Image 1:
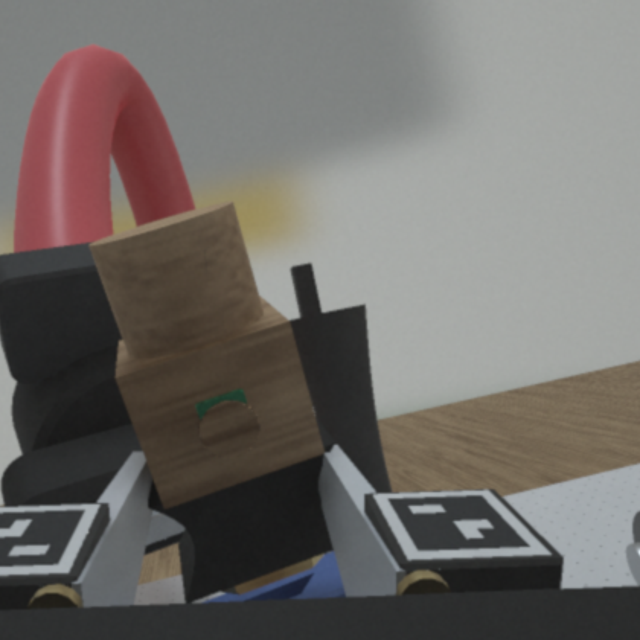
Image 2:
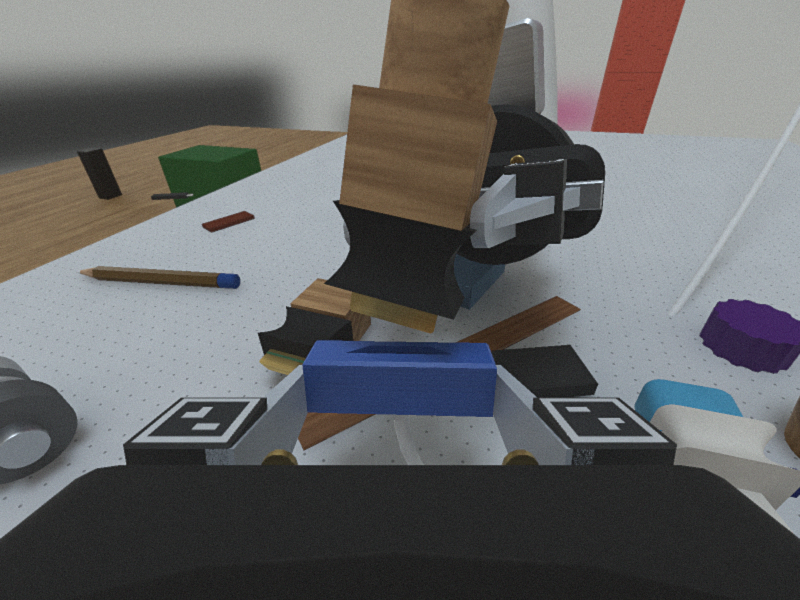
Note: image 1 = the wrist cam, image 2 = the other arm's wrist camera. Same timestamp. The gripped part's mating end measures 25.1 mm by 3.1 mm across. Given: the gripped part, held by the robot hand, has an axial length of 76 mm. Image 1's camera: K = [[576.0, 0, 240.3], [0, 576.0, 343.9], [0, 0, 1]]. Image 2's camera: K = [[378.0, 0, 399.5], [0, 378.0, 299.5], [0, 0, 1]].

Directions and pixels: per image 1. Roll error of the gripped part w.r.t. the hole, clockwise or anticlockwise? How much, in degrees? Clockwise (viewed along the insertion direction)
clockwise, 14°
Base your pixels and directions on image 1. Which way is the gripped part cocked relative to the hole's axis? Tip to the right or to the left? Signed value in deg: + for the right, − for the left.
9
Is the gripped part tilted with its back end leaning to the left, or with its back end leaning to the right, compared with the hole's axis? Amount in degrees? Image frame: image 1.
left, 9°
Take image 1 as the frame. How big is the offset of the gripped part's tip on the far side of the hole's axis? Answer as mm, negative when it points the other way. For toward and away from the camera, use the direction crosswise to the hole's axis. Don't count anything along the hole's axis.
-2
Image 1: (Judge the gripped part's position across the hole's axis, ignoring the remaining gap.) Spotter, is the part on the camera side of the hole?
Yes
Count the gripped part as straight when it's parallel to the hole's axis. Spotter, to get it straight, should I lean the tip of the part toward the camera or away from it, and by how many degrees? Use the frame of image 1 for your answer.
Toward the camera, 4°
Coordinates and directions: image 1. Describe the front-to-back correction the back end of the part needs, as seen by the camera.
Leaning away from the camera
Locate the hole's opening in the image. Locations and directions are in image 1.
(261, 601)
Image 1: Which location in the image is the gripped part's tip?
(274, 576)
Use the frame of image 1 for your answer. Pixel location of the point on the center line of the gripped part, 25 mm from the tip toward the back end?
(242, 475)
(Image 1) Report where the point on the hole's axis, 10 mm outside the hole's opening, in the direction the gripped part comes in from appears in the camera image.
(256, 561)
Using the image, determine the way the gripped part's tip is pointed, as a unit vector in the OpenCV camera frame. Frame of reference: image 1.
[0.27, 0.92, 0.30]
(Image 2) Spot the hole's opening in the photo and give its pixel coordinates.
(399, 349)
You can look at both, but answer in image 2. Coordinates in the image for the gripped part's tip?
(391, 320)
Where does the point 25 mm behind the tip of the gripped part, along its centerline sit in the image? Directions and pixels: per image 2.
(407, 233)
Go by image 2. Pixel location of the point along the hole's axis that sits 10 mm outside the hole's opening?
(399, 316)
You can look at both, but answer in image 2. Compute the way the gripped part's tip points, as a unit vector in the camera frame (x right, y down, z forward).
[-0.17, 0.92, 0.34]
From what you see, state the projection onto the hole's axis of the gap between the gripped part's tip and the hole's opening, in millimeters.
7 mm
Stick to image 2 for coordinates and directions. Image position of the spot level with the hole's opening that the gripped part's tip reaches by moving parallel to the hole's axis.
(392, 343)
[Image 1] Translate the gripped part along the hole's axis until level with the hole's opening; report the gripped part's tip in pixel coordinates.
(278, 607)
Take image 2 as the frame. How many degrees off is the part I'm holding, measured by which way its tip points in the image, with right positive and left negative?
-10°
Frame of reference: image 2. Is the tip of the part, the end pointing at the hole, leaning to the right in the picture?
No
